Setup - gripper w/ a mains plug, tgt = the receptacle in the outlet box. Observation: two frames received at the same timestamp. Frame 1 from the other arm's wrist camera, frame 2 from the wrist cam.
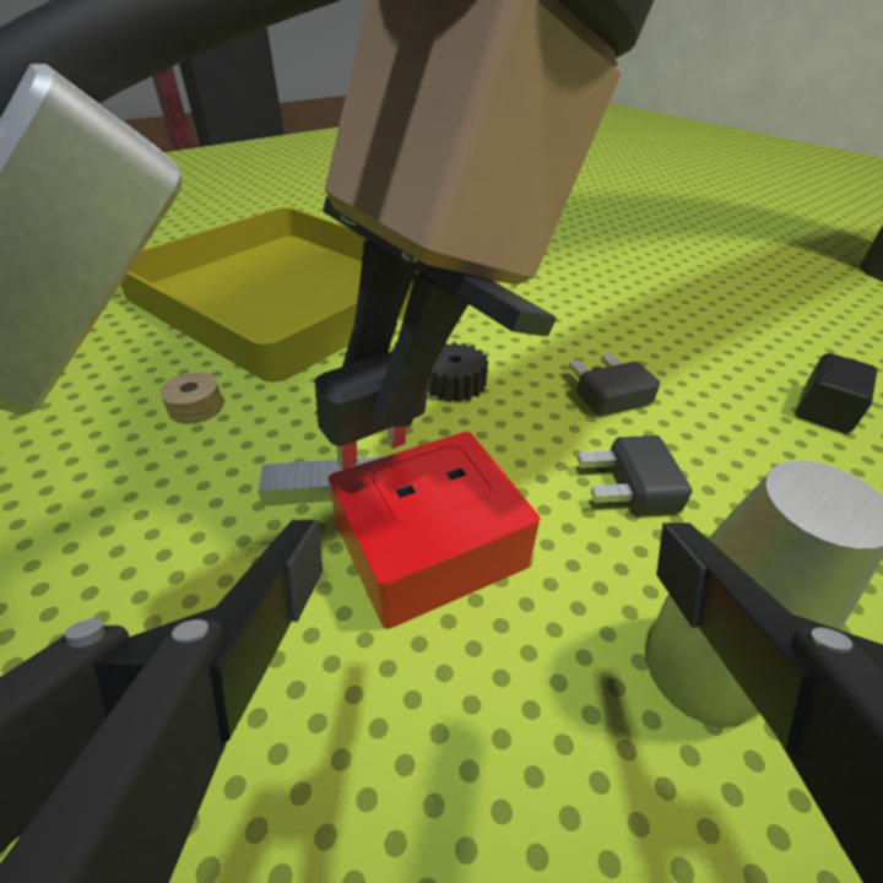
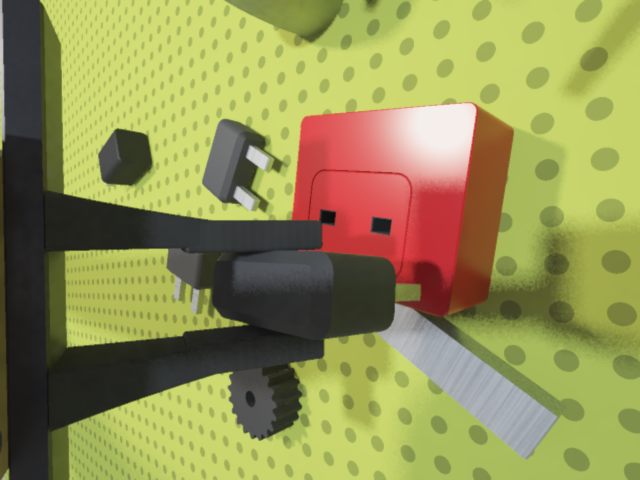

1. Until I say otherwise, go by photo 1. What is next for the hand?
Swing the mains plug's rear end 5° to the left and 4° away from the viewer, pivoting on its leading end. Turn it 10° clockwise, as seen from its rear end. Move the mains plug 22.4 mm to the right and 9.5 mm toward the viewer. Then guide it straight in.
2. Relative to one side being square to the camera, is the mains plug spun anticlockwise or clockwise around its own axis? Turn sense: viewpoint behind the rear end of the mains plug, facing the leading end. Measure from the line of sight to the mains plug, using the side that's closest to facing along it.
Anticlockwise
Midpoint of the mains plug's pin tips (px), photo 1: [372, 454]
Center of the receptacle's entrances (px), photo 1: [431, 482]
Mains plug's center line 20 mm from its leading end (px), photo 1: [373, 416]
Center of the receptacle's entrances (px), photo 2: [352, 221]
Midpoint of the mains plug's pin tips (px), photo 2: [377, 288]
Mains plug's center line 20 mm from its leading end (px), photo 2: [328, 288]
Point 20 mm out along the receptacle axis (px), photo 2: [309, 219]
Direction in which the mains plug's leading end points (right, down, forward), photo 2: [0.71, 0.08, 0.70]
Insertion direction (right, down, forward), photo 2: [0.68, -0.01, 0.73]
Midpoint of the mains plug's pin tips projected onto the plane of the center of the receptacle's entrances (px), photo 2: [391, 285]
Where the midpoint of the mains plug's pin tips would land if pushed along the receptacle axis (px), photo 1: [373, 468]
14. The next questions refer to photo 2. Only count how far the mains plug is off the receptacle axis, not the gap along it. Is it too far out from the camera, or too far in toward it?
Too far in toward the camera, 13.1 mm.
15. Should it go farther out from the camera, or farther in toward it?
Farther out from the camera, 13.1 mm.
